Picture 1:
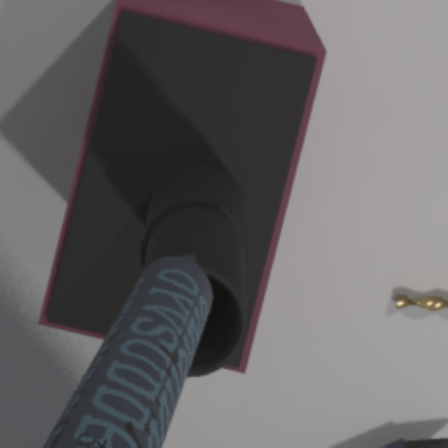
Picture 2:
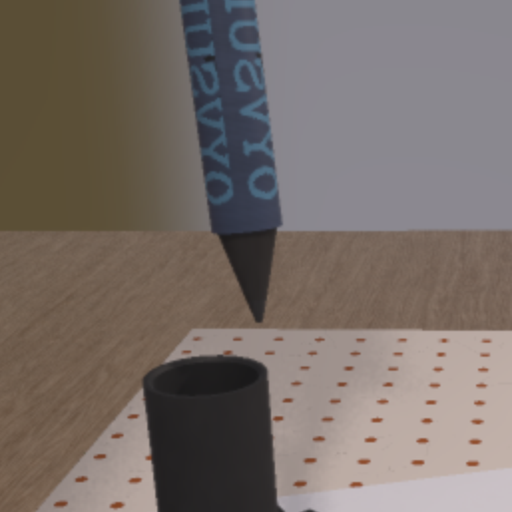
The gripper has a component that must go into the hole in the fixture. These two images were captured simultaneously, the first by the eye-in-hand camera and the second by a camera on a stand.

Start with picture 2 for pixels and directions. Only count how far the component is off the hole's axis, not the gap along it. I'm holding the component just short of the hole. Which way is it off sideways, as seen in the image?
Right.
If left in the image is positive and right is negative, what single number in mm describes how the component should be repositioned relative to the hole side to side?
+13.8 mm
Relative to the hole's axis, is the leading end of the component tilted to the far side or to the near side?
near side
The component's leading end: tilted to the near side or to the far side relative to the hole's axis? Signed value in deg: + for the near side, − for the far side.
8
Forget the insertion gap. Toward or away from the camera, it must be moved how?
Toward the camera
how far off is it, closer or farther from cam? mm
farther, 14.7 mm
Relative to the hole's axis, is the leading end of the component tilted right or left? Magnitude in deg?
3 deg right
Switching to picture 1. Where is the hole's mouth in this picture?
[190, 321]
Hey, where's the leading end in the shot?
[191, 257]
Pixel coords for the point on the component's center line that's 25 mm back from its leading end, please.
[172, 299]
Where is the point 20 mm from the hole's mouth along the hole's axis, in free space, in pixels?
[186, 365]
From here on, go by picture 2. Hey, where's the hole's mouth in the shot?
[205, 375]
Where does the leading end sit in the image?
[259, 322]
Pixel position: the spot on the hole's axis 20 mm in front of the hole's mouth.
[197, 292]
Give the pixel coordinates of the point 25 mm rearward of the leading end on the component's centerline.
[246, 219]
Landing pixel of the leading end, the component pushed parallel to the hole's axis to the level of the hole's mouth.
[261, 351]
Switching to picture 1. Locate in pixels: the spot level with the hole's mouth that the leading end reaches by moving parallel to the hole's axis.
[192, 244]
